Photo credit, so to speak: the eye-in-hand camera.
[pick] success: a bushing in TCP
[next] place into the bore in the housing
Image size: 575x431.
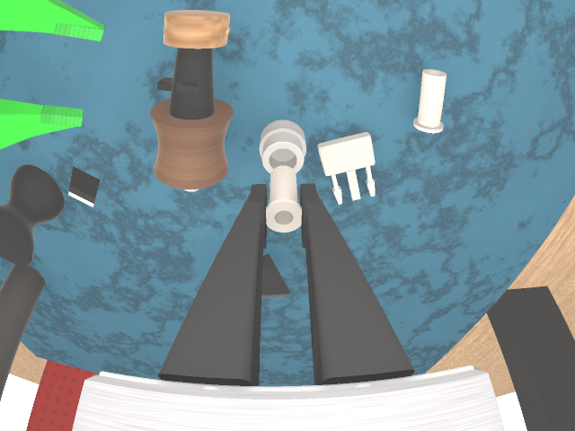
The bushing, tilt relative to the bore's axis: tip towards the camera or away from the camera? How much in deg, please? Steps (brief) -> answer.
If it were straight, the bushing would be seen about 34° from end-on
It's seen about 34° from end-on
Its back end leans 34 - 34 = 0°
So: 0 degrees
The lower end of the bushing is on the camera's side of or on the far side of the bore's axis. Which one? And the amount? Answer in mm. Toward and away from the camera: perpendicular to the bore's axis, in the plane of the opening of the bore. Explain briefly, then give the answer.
Tip at (283, 176), bore at (283, 160)
Gap along the axis ≈ 5.9 mm
Pushed straight in, it lands at (283, 170)
Its miss has a component of 9.4 px away from the camera
Scale that way ≈ 1.62 px/mm
Offset = 9.4 / 1.62 = 5.8 mm
So: Far side, 5.8 mm
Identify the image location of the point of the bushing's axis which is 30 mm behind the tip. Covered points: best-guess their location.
(283, 214)
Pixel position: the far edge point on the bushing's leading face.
(283, 186)
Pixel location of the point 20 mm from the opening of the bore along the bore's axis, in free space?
(283, 182)
